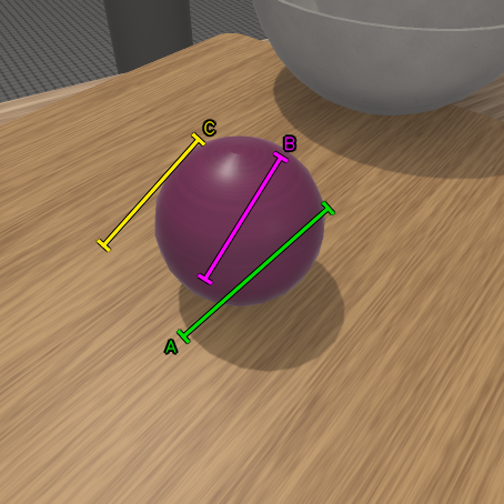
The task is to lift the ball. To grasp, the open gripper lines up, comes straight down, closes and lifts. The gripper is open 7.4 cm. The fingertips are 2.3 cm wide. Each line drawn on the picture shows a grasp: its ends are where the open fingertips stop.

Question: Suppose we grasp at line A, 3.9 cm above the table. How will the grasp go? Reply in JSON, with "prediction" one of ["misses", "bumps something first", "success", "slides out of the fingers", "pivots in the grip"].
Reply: {"prediction": "bumps something first"}
